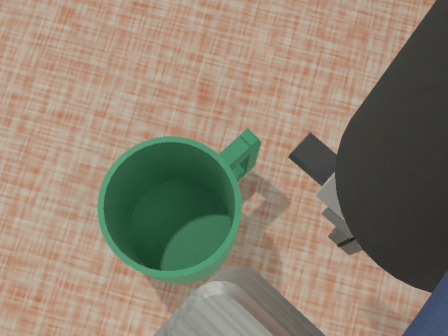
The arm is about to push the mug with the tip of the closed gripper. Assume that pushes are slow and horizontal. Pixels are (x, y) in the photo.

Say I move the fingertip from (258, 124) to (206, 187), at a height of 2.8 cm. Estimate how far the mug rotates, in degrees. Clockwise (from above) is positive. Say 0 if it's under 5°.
0
